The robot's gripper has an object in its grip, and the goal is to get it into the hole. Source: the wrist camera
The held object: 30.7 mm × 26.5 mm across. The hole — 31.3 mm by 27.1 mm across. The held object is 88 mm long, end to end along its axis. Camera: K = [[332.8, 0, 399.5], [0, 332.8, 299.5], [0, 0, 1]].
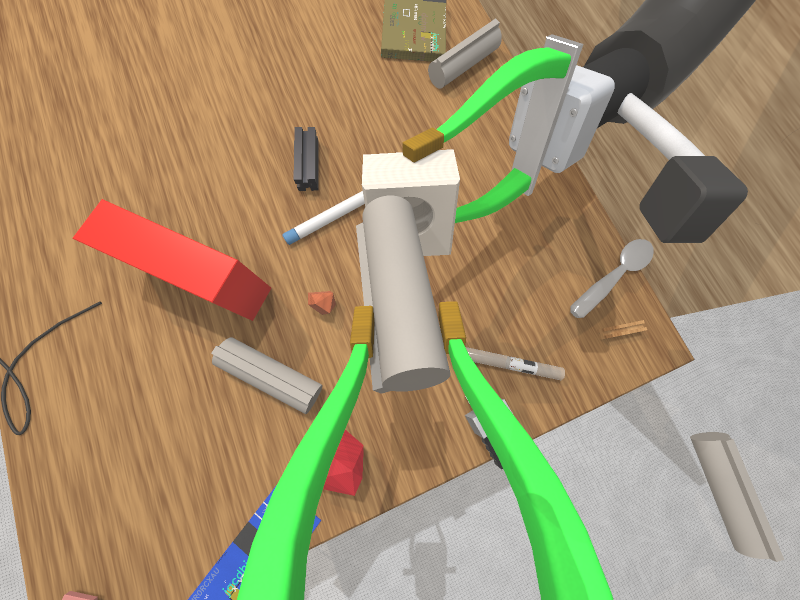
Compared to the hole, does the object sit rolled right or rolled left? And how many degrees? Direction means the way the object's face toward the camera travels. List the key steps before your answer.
Across its tip, its midline runs from [362, 227] to [414, 202]
Matched to the hole, that would run from [358, 219] to [417, 211]
So it's rolled about 25° left
Answer: 25° left
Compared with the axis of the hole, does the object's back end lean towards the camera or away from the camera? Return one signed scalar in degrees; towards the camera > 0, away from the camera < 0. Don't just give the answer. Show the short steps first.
If it were straight, the object would be seen about 41° from end-on
It's seen about 45° from end-on
Its back end leans 45 - 41 = 4° away from the camera, so its tip points towards the camera
Answer: -4
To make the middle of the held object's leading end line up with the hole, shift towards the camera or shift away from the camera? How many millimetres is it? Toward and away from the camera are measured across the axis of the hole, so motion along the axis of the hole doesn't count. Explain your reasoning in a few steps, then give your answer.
Tip at [388, 215], hole at [408, 218]
Gap along the axis ≈ 5.9 mm
Pushed straight in, it lands at [387, 208]
Its miss has a component of 11.3 px towards the camera
Scale that way ≈ 1.45 px/mm
Offset = 11.3 / 1.45 = 7.8 mm
Answer: 7.8 mm away
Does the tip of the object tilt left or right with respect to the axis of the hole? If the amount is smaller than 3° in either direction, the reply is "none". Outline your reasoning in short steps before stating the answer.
Tip at [388, 215]
50 mm back along its center line: [402, 296]
If it were straight, that would be at [389, 294]
The difference has a component of 12.3 px right
At about 2.28 px/mm, that's 12.3 / 2.28 = 5.4 mm
Its back end leans asin(5.4 / 50) = 6° that way, so its tip points left
Answer: Left
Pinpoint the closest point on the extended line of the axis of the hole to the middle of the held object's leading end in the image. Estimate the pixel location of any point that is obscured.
[409, 225]
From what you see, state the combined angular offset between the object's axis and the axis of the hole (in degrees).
7
